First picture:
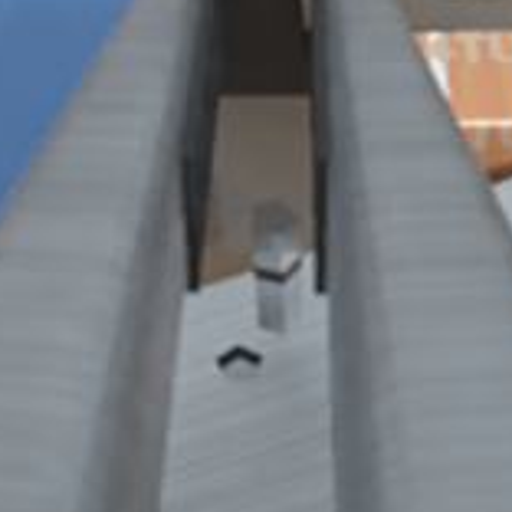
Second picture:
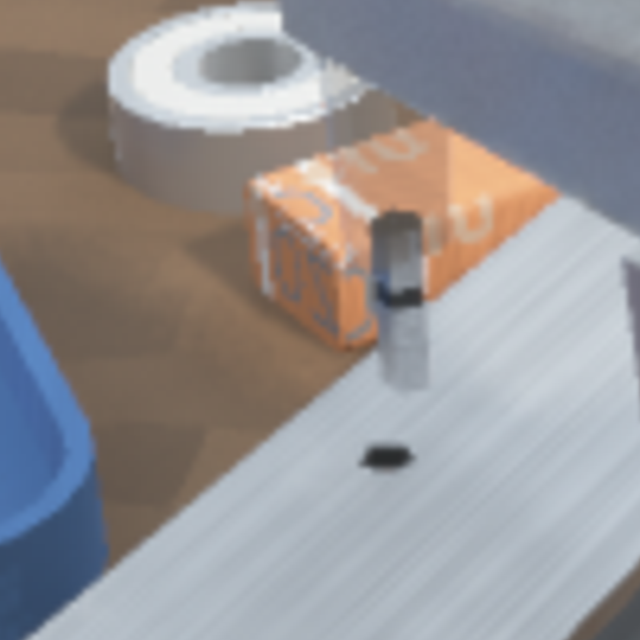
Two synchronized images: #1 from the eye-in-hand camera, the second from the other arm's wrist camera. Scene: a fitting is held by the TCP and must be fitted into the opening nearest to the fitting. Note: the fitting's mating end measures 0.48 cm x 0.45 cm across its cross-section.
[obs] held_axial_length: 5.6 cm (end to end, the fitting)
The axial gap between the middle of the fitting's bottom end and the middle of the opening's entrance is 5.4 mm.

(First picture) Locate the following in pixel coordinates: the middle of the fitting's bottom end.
(278, 317)
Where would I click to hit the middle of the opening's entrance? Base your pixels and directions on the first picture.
(239, 363)
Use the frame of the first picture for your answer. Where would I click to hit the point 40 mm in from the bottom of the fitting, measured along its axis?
(265, 29)
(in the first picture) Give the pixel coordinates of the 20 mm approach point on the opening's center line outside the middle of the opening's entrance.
(229, 247)
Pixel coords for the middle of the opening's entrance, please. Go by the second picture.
(387, 457)
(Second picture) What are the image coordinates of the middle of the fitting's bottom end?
(409, 380)
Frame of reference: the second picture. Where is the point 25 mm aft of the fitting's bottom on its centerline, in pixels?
(390, 136)
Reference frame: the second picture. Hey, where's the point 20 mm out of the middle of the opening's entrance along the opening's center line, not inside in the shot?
(371, 266)
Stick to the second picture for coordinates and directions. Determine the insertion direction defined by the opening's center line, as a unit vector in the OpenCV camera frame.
[0.02, 0.88, 0.48]
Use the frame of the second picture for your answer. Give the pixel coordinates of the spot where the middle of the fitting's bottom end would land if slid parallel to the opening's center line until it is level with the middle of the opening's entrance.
(413, 430)
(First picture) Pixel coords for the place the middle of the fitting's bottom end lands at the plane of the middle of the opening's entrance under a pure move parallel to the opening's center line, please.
(279, 346)
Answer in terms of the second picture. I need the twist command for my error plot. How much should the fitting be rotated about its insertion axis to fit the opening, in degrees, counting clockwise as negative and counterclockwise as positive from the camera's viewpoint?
23.4°
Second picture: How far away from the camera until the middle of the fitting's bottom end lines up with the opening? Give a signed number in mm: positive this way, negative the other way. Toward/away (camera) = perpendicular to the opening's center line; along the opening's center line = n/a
-4.1
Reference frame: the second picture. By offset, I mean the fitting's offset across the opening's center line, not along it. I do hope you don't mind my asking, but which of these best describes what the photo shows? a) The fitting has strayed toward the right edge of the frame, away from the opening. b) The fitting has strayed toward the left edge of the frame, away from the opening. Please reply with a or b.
a
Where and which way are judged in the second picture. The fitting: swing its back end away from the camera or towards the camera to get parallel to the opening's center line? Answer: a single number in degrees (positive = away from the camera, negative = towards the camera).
0.0
